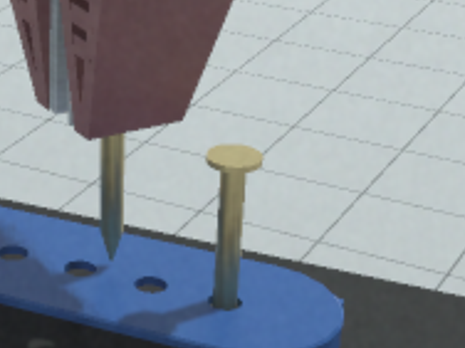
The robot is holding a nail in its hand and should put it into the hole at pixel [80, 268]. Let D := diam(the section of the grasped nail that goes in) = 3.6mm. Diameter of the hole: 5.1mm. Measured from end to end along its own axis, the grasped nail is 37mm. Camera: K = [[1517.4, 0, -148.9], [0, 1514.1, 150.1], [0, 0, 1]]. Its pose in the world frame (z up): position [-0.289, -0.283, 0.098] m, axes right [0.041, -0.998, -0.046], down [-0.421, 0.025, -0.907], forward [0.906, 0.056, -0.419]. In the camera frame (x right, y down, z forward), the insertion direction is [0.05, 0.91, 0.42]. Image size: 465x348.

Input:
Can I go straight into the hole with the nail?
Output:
No. Shift the nail 4.8 mm left and 1.3 mm towards the camera. Then slide it straight in.
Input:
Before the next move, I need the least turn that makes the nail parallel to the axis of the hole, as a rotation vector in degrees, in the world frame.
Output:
[1, 1, 0]
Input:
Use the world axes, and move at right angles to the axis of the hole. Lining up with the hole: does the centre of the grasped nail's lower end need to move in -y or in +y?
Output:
+y
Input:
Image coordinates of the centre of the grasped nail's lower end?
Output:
[111, 260]
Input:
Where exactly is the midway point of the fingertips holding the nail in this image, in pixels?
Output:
[108, 110]
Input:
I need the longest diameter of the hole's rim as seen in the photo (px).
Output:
33 px
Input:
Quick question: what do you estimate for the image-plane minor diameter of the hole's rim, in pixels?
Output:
16 px
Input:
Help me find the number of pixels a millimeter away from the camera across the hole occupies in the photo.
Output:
3.1
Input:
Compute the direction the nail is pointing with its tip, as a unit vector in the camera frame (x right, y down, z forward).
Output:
[0.06, 0.90, 0.43]
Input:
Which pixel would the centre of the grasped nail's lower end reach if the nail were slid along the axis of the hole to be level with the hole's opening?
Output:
[111, 265]
